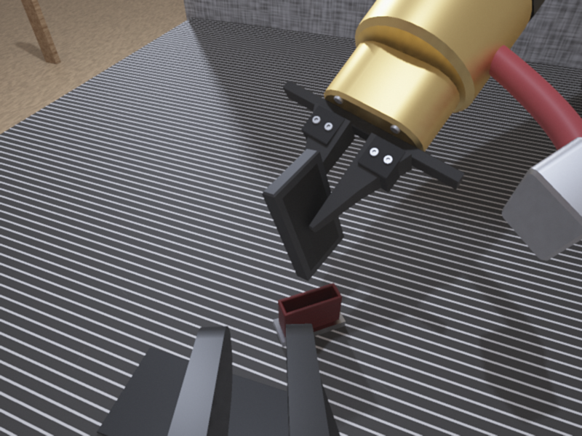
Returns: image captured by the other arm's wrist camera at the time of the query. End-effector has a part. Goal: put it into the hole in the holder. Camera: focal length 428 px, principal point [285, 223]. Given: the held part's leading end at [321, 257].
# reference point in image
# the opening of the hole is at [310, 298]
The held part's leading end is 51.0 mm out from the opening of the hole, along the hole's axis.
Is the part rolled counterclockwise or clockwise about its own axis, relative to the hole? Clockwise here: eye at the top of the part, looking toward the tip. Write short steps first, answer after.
Across its tip, its midline runs from [304, 278] to [338, 237]
Matched to the hole, that would run from [294, 270] to [348, 244]
So it's rolled about 30° counterclockwise
So: counterclockwise
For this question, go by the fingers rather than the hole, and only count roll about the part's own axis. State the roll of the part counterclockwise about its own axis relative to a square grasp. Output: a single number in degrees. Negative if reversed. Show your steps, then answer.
Across its tip, its midline runs from [304, 278] to [338, 237]
Square in the fingers, that would run from [302, 277] to [339, 237]
So it's rolled about 3° counterclockwise
So: 3
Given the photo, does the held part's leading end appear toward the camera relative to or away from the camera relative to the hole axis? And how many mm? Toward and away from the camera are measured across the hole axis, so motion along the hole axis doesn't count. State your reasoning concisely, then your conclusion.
Tip at [321, 257], hole at [310, 298]
Gap along the axis ≈ 51.0 mm
Pushed straight in, it lands at [318, 309]
Its miss has a component of 10.1 px toward the camera
Scale that way ≈ 1.24 px/mm
Offset = 10.1 / 1.24 = 8.1 mm
So: toward, 8.1 mm
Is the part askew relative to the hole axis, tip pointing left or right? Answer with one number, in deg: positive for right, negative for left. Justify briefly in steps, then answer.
Tip at [321, 257]
50 mm back along its center line: [298, 191]
If it were straight, that would be at [326, 189]
The difference has a component of 27.8 px left
At about 2.03 px/mm, that's 27.8 / 2.03 = 13.7 mm
Its top leans asin(13.7 / 50) = 16° that way, so its tip points right
So: 16
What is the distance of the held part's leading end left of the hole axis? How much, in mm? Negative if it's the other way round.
-5.7
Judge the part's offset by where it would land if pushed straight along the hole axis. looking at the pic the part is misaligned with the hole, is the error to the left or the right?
to the right
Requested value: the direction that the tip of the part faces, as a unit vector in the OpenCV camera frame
[0.29, 0.71, 0.65]
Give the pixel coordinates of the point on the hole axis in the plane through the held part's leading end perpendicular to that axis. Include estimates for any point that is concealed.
[312, 246]
